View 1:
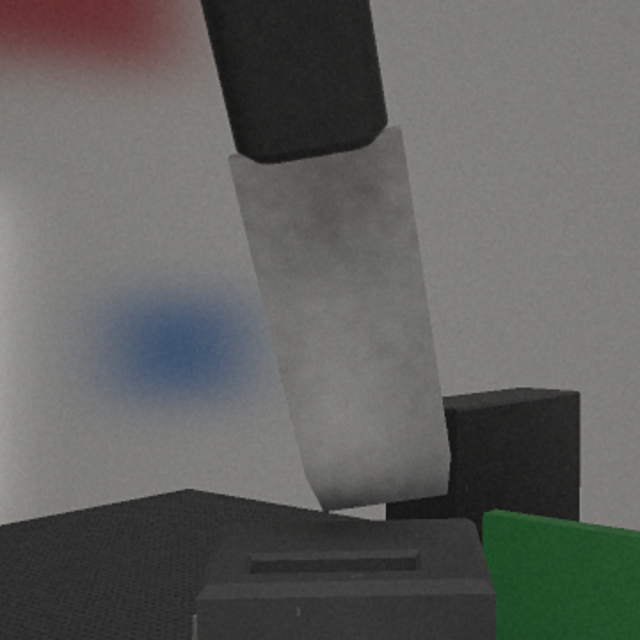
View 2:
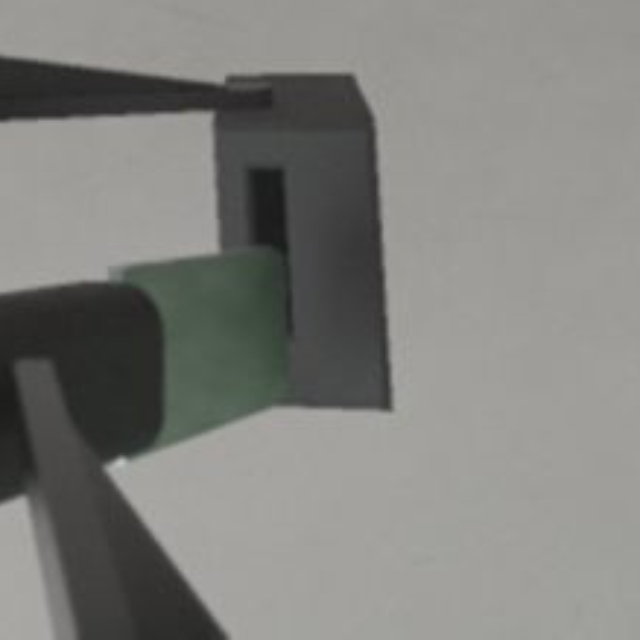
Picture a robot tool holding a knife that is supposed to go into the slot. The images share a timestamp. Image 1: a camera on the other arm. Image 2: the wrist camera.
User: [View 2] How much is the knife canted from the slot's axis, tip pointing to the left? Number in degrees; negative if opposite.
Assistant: -19
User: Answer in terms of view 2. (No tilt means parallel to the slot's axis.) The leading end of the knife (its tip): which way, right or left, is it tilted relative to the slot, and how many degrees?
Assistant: Right, 19°
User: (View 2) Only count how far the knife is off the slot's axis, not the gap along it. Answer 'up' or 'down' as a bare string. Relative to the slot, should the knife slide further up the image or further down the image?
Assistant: up
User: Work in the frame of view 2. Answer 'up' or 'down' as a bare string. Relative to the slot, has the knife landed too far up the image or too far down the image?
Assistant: down
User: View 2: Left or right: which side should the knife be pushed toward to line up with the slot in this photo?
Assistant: left
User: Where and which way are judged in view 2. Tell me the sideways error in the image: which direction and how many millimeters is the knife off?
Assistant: Right, 1.8 mm
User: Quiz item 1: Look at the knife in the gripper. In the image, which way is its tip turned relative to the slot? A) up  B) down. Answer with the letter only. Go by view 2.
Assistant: B
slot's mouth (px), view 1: (332, 561)
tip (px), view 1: (385, 501)
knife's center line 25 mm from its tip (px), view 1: (360, 374)
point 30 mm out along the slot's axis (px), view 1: (326, 382)
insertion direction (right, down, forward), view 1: [0.03, 0.99, 0.16]
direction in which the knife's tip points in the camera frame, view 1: [0.17, 0.87, 0.47]
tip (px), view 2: (284, 321)
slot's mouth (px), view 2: (271, 251)
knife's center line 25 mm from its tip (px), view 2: (225, 336)
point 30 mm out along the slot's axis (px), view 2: (270, 294)
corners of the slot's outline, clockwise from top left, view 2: (249, 168), (284, 168), (293, 336), (258, 335)
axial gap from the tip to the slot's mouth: 9.4 mm
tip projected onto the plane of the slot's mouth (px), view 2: (284, 306)
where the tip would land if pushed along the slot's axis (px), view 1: (386, 556)
